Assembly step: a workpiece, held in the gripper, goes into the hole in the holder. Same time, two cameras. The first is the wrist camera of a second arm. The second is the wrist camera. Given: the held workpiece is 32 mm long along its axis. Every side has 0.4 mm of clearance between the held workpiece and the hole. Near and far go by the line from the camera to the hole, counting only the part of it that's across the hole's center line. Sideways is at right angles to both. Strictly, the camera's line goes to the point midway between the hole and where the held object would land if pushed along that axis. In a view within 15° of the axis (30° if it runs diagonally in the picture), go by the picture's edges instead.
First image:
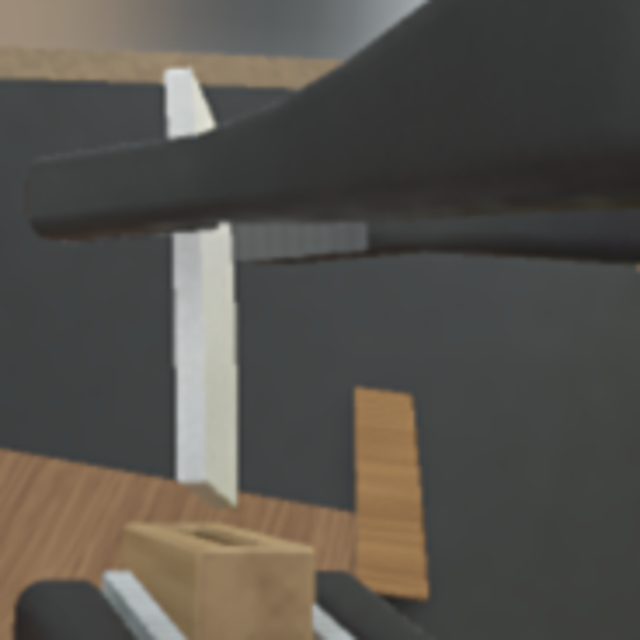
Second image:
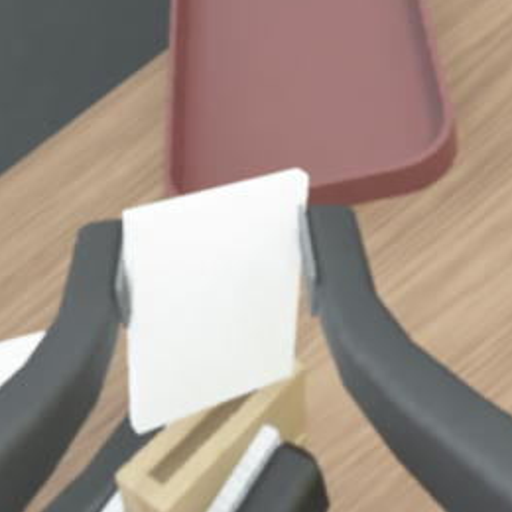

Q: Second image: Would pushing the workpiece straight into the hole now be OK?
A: No. Swing the workpiece's rear end 6 deg left and 5 deg to the near side, pivoting on its leading end. Twist it 20 deg counterclockwise, as seen from its rear end. Then guide it straight in.
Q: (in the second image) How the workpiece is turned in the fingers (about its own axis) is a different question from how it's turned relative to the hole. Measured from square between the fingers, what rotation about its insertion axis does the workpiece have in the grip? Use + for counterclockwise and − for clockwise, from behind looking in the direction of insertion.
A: 30°
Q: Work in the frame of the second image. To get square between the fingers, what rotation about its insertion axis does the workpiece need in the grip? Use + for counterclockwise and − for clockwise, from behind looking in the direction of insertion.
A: -30°
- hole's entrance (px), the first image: (210, 534)
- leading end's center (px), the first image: (209, 496)
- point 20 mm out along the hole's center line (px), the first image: (211, 284)
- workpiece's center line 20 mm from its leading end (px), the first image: (205, 254)
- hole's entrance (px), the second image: (215, 415)
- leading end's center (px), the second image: (214, 399)
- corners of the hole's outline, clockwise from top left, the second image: (146, 470), (261, 358), (277, 366), (162, 481)
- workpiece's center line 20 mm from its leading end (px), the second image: (217, 276)
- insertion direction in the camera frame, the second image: [0.09, 0.84, 0.53]
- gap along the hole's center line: 3 mm
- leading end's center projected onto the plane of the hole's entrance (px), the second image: (216, 414)
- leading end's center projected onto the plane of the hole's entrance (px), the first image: (209, 533)
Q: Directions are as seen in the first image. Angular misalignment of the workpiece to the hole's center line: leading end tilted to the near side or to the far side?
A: near side
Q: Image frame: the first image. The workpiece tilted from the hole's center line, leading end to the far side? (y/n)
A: no
